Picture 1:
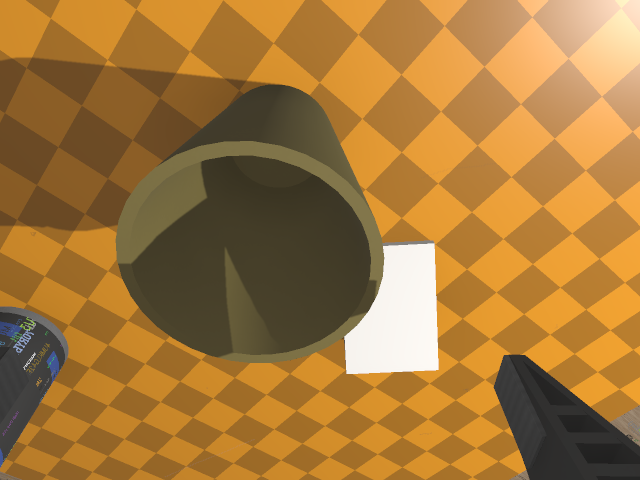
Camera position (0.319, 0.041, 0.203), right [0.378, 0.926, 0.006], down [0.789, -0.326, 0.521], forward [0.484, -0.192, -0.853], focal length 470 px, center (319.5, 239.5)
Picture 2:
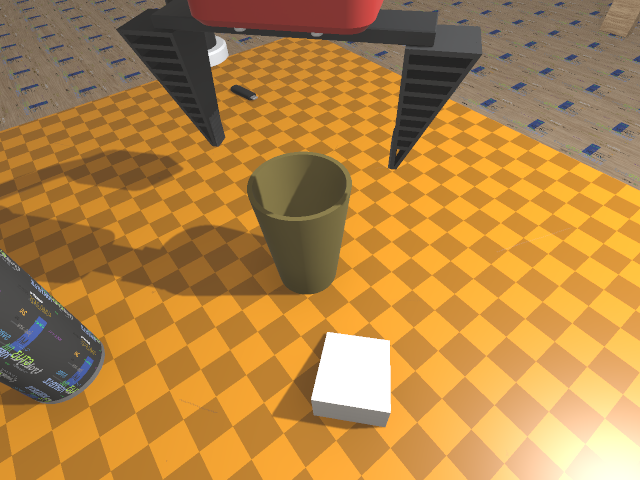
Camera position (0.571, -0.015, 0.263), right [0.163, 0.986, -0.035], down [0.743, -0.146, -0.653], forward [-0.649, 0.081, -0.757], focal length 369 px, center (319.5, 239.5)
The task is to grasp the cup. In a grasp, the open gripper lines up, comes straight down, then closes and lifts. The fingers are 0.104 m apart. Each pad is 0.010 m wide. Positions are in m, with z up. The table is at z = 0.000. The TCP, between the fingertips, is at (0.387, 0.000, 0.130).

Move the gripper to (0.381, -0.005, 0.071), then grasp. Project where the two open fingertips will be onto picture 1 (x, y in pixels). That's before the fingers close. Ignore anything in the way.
(96, 221) and (419, 227)

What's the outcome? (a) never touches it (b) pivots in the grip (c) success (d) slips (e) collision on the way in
c
